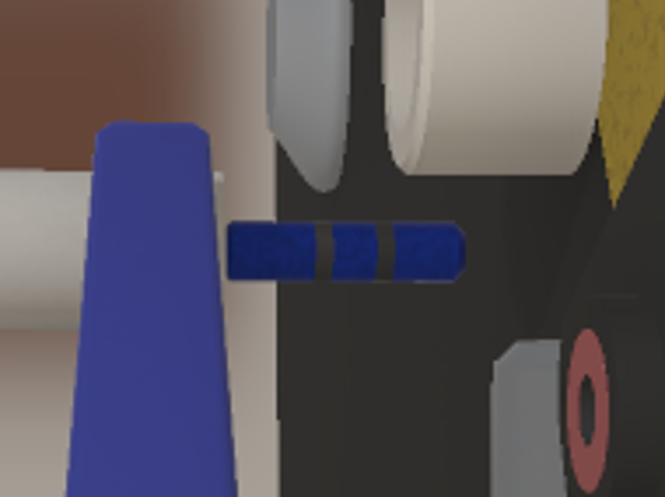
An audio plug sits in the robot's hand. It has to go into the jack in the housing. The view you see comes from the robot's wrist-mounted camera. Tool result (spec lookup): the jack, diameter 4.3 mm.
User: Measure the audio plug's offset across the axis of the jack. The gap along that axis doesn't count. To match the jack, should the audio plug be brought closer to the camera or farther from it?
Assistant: Farther
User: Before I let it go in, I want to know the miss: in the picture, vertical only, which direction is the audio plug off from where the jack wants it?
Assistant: Up
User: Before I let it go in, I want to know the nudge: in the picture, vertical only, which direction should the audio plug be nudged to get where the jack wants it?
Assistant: Down
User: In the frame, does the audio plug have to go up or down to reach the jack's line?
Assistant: It has to go down in the frame.
